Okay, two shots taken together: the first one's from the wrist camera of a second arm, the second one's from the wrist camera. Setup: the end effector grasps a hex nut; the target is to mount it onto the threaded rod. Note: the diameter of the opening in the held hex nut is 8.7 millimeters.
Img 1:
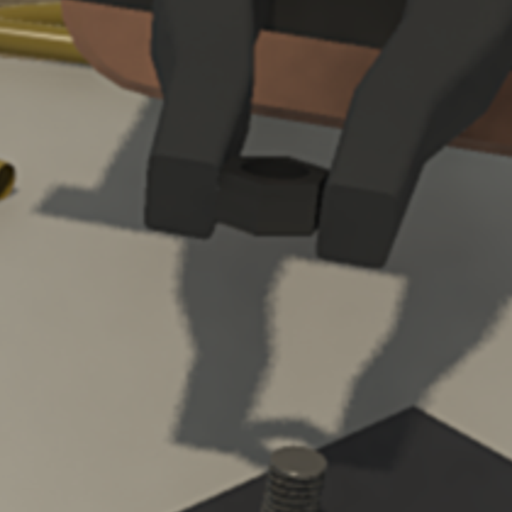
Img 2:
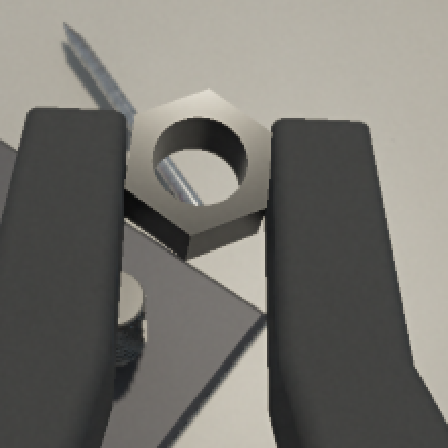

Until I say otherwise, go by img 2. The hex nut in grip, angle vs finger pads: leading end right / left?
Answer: Left

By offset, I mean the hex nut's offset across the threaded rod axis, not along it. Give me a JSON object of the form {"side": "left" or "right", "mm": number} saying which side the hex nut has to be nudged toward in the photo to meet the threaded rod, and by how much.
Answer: {"side": "left", "mm": 8.6}

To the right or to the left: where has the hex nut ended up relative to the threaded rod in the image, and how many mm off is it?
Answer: To the right, 8.6 mm

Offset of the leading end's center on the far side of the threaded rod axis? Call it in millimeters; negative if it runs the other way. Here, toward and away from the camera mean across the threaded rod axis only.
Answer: -4.3

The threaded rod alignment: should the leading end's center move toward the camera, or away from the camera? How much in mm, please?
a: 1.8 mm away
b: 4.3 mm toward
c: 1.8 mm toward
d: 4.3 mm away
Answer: d

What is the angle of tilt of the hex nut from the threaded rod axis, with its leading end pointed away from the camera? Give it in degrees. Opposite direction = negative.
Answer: 8.3
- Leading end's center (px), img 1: [269, 222]
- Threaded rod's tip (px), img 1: [298, 459]
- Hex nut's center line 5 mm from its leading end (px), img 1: [273, 183]
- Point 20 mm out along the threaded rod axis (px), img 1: [319, 327]
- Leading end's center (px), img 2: [194, 190]
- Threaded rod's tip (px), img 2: [112, 297]
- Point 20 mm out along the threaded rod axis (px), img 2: [108, 211]
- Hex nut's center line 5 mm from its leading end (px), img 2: [198, 168]
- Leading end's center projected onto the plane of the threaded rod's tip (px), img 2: [184, 330]
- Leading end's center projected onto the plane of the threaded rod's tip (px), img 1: [240, 433]

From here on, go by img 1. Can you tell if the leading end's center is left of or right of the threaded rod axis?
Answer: Left

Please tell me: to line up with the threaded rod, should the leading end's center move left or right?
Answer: Right
